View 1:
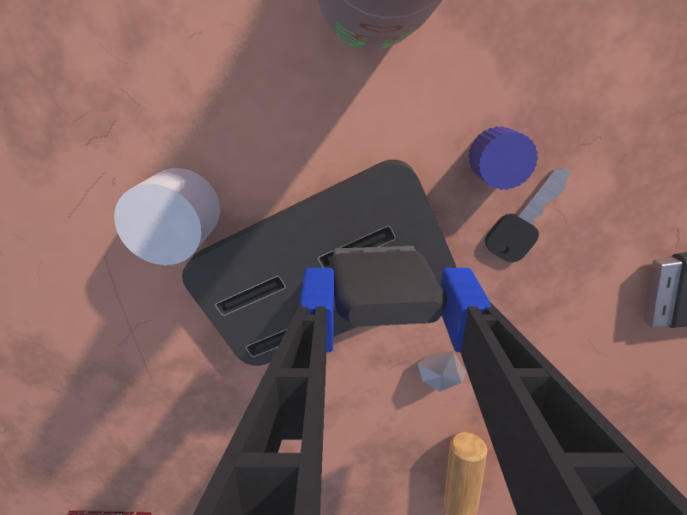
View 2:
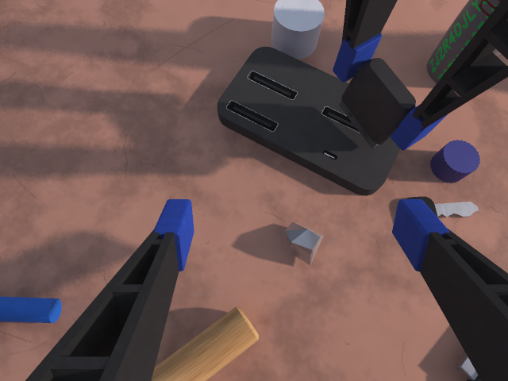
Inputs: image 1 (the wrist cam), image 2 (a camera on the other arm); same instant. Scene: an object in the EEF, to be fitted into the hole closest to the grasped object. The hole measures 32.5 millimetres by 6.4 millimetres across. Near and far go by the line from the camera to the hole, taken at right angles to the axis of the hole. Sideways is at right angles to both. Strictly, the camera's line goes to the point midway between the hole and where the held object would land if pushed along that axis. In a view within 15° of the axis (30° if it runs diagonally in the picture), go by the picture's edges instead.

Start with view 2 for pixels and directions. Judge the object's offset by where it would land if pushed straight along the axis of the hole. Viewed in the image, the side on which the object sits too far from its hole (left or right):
Right

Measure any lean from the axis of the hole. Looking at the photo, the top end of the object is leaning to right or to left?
right

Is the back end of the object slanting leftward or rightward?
It slants rightward.

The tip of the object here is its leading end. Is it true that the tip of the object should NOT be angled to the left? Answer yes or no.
yes

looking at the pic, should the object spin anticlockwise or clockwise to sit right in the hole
anticlockwise

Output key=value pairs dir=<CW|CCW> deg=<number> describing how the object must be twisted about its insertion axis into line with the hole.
dir=CCW deg=26.7

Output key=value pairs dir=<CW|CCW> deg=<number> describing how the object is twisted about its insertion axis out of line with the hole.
dir=CW deg=26.7

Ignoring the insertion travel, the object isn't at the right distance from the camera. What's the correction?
Move it farther from the camera.

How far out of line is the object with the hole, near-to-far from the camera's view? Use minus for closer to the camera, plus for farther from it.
-3 mm

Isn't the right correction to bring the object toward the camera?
No

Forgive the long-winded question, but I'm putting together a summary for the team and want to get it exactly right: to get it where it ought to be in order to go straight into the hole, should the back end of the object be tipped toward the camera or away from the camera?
Away

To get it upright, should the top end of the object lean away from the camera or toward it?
away
